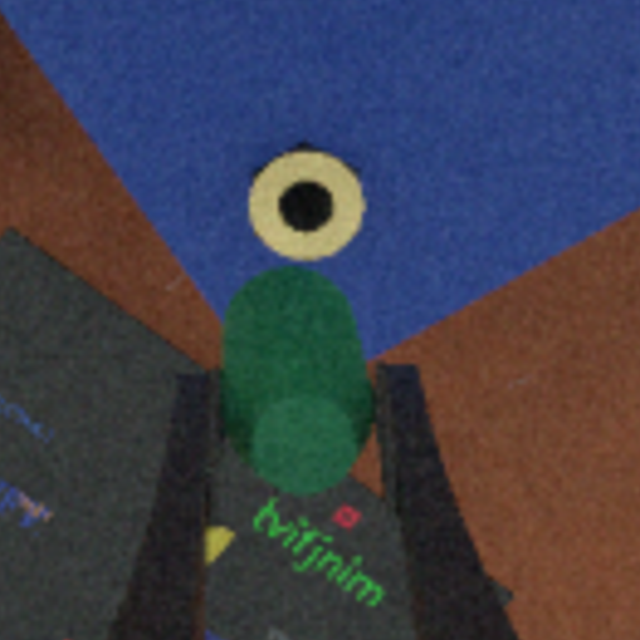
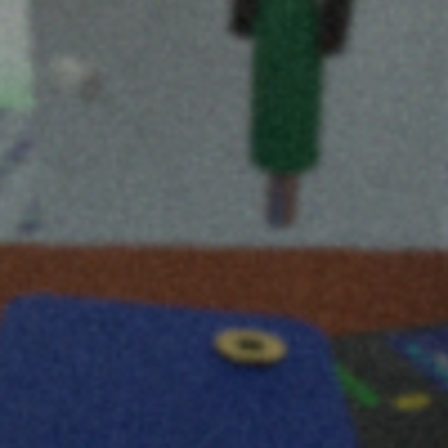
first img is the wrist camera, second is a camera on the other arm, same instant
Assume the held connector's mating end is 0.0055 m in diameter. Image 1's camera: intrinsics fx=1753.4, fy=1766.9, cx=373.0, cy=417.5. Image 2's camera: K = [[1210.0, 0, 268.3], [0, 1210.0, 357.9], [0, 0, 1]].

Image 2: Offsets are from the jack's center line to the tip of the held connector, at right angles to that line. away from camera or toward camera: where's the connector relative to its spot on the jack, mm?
toward camera, 1 mm
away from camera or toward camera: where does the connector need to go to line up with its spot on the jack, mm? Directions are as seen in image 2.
away from camera, 1 mm
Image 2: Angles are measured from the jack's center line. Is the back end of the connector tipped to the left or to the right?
left
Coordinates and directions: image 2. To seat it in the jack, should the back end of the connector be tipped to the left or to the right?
right
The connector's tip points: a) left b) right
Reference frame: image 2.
b
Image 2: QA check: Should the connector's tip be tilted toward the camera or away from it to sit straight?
The tip should be tilted 7.7° toward the camera.
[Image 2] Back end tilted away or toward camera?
toward
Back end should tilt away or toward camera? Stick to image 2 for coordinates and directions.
away
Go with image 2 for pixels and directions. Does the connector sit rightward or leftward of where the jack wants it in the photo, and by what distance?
Rightward, 2 mm
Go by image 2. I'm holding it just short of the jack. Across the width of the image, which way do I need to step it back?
To the left.
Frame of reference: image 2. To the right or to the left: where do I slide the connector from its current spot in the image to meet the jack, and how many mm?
To the left, 2 mm
